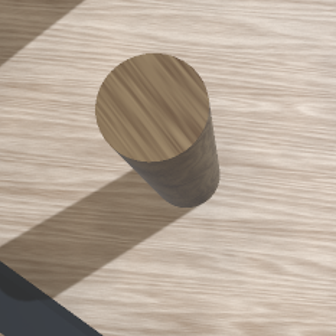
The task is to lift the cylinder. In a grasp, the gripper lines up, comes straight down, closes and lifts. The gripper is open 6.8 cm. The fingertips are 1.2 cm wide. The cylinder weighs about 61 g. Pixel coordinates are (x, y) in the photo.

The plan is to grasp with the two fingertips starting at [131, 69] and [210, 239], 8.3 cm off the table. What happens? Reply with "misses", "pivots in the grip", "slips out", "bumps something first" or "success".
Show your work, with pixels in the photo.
Way in: clear.
The fingers overlap it by 2.9 cm from their tips.
Width at the pads: 3.5 cm
Once gripped, the pads press on it head-on.
Weight: about 61 g
Center of mass: [174, 149], 0.2 cm horizontally from the middle of where it's gripped
The pads can hold that.
Answer: success
